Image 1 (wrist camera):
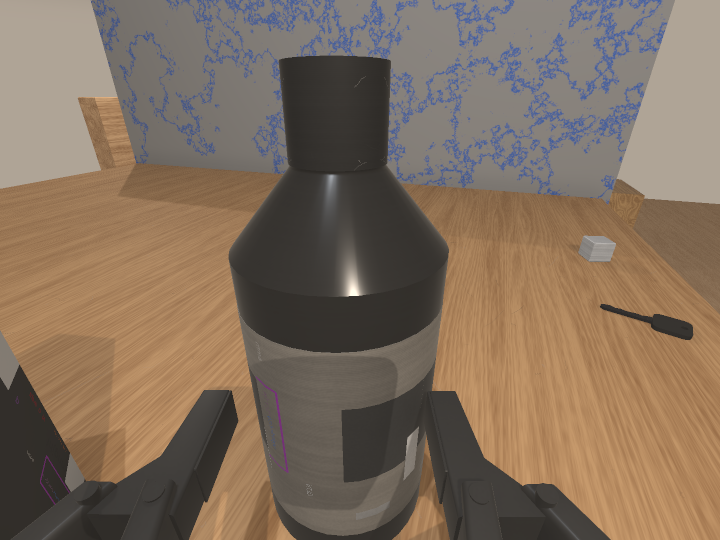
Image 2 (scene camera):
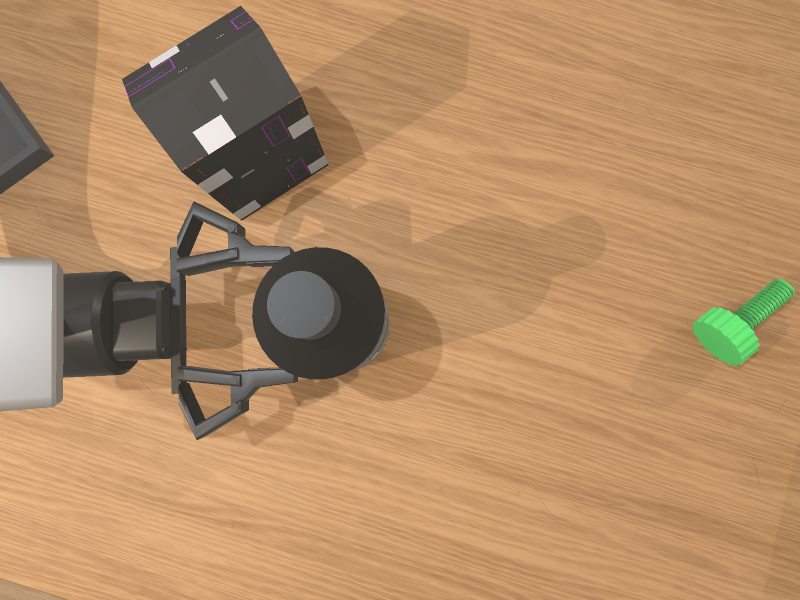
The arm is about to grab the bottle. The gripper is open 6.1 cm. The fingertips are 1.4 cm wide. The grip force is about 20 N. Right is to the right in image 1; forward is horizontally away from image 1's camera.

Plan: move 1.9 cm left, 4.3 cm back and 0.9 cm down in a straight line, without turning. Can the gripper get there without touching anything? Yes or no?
Yes
